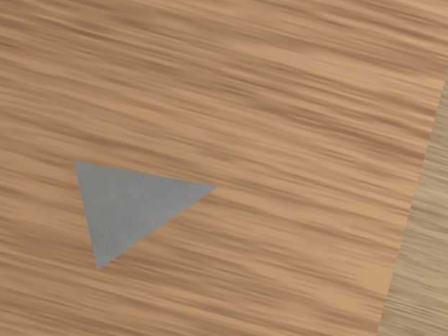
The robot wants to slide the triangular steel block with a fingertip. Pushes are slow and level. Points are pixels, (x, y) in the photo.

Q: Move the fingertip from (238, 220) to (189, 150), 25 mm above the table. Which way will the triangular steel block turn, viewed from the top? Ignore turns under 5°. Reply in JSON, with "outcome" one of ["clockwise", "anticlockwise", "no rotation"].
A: {"outcome": "anticlockwise"}

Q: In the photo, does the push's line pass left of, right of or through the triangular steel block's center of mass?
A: Right of it

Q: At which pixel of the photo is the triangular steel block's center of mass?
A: (131, 206)

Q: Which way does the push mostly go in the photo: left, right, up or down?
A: up
